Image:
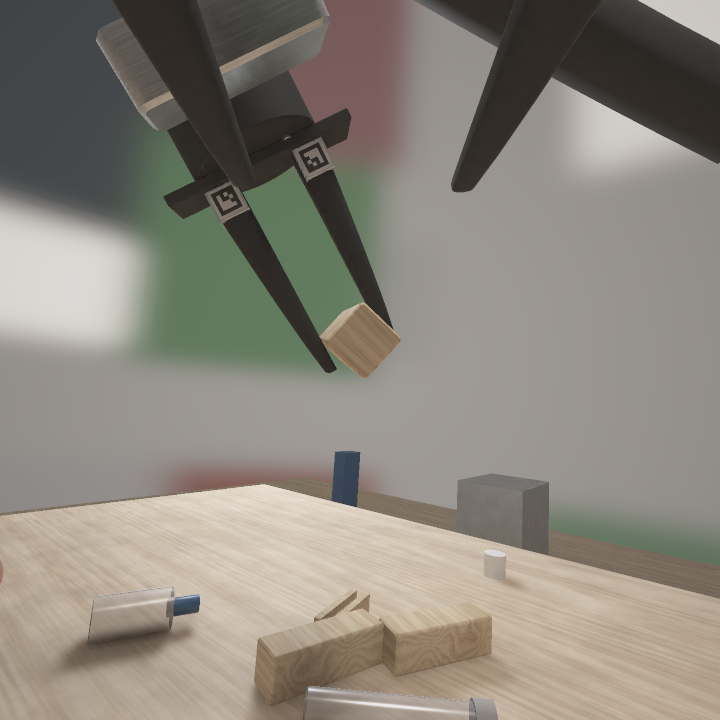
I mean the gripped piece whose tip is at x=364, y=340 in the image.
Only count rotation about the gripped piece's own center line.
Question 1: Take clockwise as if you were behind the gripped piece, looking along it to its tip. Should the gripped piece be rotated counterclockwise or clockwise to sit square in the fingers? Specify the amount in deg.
19° counterclockwise
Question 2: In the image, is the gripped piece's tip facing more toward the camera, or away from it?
Toward
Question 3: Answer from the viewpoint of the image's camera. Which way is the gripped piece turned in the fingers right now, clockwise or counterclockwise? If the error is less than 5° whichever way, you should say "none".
Counterclockwise
